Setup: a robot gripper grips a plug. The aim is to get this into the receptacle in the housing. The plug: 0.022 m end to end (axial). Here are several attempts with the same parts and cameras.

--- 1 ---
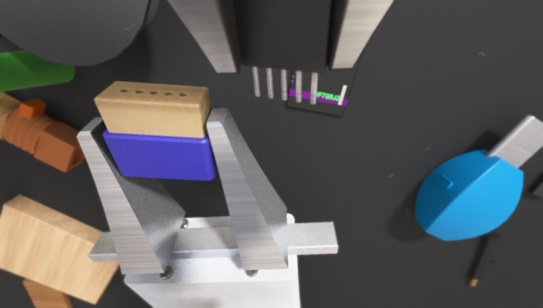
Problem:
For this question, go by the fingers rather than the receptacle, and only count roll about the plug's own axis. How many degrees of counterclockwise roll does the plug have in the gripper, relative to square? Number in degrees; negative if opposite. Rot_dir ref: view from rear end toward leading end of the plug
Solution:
-18
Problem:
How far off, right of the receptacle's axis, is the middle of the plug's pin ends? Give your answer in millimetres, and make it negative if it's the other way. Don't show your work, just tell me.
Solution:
31
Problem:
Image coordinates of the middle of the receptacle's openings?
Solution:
(154, 92)
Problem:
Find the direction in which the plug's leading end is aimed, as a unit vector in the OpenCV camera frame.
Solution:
[0.05, 0.73, 0.68]

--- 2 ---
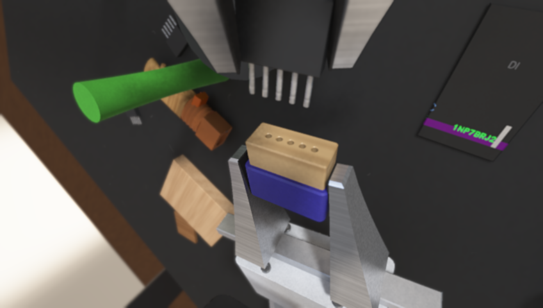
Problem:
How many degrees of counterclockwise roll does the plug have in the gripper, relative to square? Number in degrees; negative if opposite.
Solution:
-20
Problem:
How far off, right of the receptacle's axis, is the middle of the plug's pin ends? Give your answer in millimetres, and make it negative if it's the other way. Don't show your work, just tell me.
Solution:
-3
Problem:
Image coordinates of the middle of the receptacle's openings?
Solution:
(290, 142)
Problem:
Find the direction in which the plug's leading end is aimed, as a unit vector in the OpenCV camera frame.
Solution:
[-0.05, 0.73, 0.68]

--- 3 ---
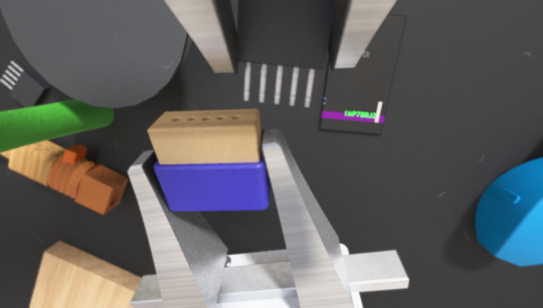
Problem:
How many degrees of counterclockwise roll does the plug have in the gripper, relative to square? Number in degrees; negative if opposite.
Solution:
0
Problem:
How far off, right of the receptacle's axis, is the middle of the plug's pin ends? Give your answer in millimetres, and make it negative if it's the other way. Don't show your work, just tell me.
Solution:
17
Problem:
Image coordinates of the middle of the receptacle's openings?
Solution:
(206, 118)
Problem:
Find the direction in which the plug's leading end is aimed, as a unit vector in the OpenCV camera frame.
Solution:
[-0.10, 0.92, 0.38]

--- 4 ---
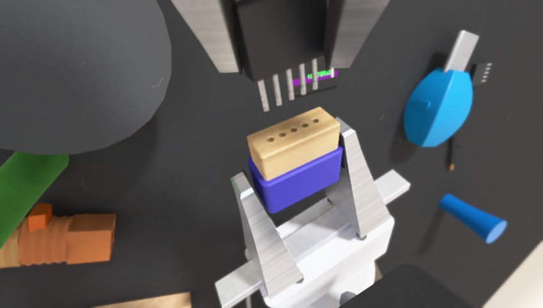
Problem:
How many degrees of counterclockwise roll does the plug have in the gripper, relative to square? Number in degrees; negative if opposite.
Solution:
30
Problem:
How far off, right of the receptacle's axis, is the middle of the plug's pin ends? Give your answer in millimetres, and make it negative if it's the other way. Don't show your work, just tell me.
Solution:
0
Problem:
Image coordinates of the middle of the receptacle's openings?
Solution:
(293, 129)
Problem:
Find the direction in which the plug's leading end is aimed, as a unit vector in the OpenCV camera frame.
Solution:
[0.15, 0.73, 0.67]

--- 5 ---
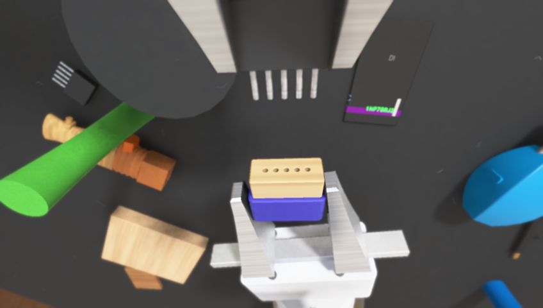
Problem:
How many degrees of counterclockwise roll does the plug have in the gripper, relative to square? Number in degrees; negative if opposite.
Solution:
0
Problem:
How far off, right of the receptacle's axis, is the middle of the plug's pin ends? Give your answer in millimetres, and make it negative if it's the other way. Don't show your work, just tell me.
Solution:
0
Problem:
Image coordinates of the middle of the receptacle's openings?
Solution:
(286, 169)
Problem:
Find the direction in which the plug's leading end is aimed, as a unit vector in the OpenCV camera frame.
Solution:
[0.05, 0.68, 0.74]

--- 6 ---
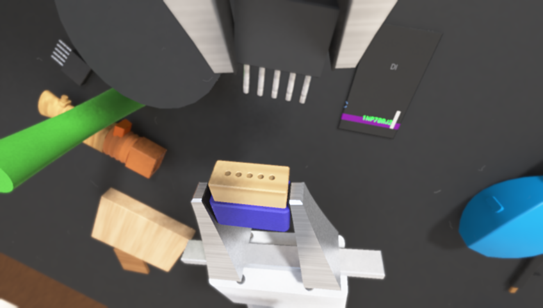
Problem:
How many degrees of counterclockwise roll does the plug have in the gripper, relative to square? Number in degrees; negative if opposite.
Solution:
-7
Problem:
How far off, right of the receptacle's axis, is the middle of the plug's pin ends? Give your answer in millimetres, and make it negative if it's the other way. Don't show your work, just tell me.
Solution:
8
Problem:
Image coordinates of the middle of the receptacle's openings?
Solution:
(249, 175)
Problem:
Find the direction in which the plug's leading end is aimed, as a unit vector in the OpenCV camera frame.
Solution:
[-0.12, 0.65, 0.75]
